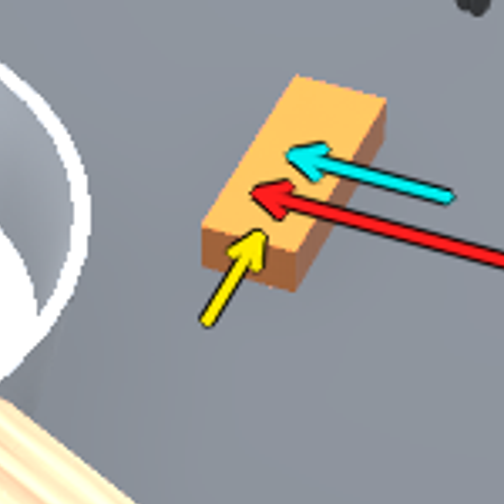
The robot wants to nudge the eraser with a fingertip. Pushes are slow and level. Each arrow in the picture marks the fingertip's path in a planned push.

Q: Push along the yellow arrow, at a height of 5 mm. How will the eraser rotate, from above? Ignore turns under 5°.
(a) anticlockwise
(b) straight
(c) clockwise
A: b
